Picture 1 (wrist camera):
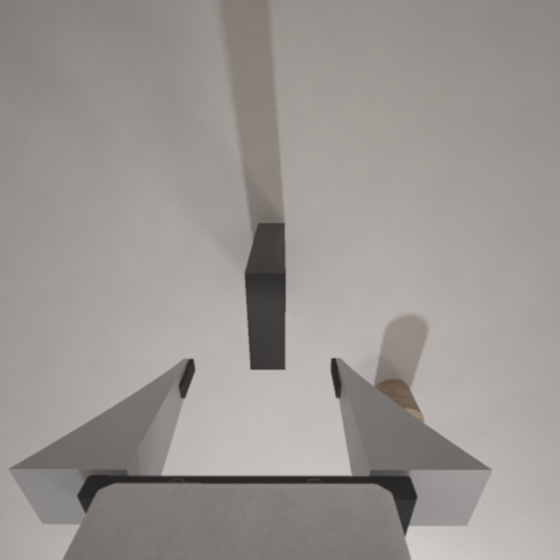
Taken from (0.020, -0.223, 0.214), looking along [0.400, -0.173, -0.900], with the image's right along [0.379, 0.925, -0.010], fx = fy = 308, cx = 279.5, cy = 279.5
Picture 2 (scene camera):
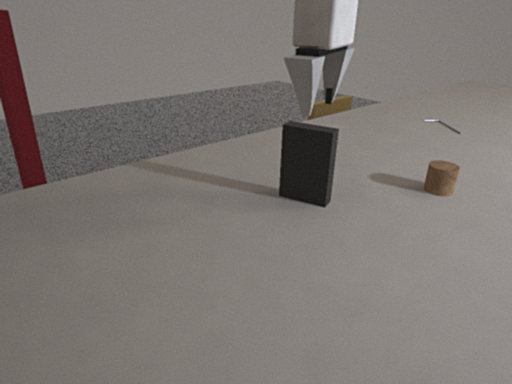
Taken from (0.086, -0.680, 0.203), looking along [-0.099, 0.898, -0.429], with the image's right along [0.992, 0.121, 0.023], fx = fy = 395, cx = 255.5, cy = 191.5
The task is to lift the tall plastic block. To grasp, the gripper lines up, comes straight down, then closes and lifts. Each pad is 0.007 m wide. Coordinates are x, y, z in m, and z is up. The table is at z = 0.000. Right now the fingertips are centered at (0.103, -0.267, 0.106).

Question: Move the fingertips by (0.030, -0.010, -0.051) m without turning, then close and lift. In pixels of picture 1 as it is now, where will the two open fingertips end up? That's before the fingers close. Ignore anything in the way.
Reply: (224, 348) and (319, 348)

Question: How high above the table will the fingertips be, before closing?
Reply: 0.055 m

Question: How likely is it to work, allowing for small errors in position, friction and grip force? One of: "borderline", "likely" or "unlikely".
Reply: borderline

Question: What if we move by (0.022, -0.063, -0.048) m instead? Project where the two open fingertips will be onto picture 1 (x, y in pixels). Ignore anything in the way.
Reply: (145, 365) and (238, 365)

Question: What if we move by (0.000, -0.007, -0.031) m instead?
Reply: (197, 328) and (309, 328)
